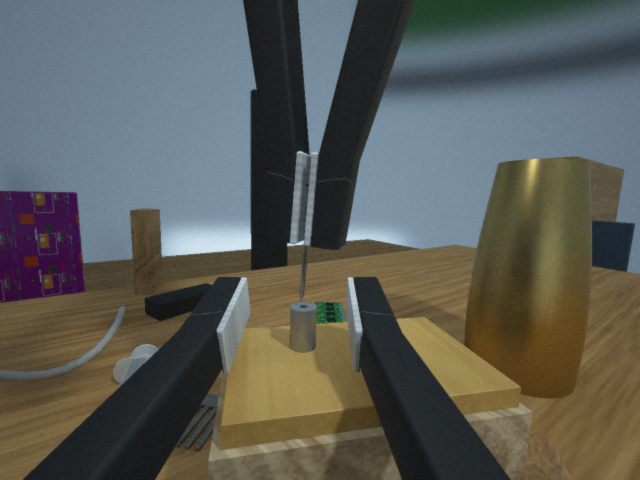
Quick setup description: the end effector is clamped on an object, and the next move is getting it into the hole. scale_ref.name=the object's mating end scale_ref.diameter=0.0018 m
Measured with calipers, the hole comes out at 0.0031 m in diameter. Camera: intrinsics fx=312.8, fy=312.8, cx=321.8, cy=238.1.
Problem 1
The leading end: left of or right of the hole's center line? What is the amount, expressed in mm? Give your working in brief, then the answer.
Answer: Leading end at (301, 301), hole at (303, 306)
Gap along the axis ≈ 1.9 mm
Pushed straight in, it lands at (301, 306)
Its miss has a component of 2.5 px left
Scale that way ≈ 2.75 px/mm
Offset = 2.5 / 2.75 = 0.9 mm
Answer: 0.9 mm left

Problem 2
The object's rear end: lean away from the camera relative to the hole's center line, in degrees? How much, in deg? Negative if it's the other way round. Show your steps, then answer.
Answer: If it were straight, the object would be seen about 70° from end-on
It's seen about 70° from end-on
Its rear end leans 70 - 70 = 0°
Answer: 0
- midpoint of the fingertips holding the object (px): (306, 242)
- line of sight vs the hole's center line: 69°
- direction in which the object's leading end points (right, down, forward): [-0.09, 0.98, 0.15]
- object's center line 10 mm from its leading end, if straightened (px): (301, 275)
